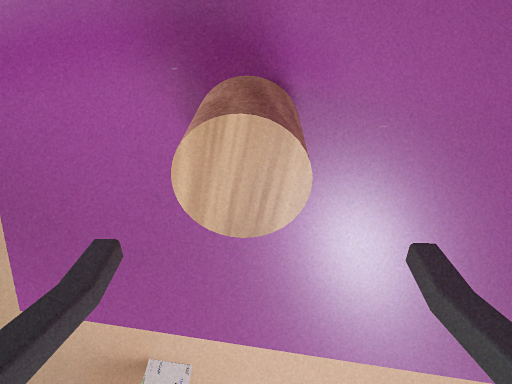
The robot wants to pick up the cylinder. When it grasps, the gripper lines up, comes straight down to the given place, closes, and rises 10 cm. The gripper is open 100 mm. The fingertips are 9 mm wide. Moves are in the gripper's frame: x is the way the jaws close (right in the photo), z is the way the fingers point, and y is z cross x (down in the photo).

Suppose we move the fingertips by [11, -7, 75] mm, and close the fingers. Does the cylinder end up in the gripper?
No.
